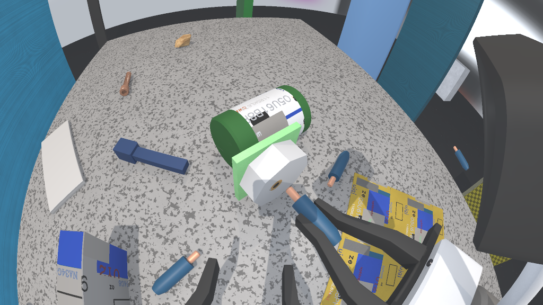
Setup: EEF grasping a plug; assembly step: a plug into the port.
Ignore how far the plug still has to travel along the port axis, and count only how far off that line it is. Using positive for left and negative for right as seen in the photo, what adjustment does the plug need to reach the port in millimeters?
+4.5 mm
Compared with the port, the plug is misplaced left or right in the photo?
Right
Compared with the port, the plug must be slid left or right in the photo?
Left
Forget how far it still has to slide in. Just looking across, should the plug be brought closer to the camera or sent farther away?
farther away
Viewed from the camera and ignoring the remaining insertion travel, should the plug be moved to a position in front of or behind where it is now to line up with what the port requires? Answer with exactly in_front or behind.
behind
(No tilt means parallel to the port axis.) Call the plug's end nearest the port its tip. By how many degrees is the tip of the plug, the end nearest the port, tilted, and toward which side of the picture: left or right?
2° to the right
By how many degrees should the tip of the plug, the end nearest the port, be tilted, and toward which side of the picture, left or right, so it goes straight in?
2° to the left
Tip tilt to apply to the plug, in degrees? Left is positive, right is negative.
+2°
